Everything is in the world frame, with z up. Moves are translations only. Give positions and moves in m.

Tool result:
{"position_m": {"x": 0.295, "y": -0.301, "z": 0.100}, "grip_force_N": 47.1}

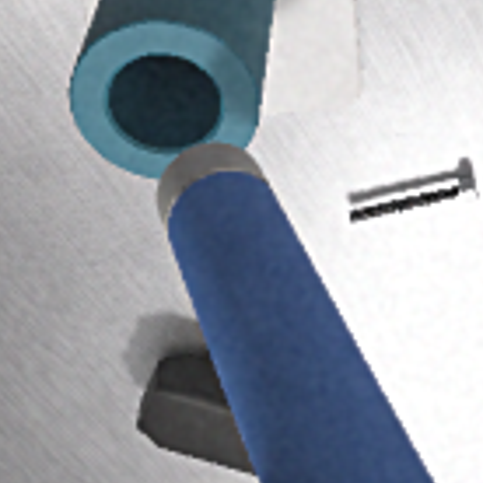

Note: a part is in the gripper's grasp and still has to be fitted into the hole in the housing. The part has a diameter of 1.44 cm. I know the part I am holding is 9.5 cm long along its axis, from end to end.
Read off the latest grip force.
47.1 N
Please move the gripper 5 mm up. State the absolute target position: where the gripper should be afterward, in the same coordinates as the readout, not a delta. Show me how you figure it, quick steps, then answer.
Now at {"x": 0.295, "y": -0.301, "z": 0.100}
Move by {"x": 0.000, "y": 0.000, "z": 0.005}
x: 0.295 + 0.000 = 0.295
y: -0.301 + 0.000 = -0.301
z: 0.100 + 0.005 = 0.105
Answer: {"x": 0.295, "y": -0.301, "z": 0.105}
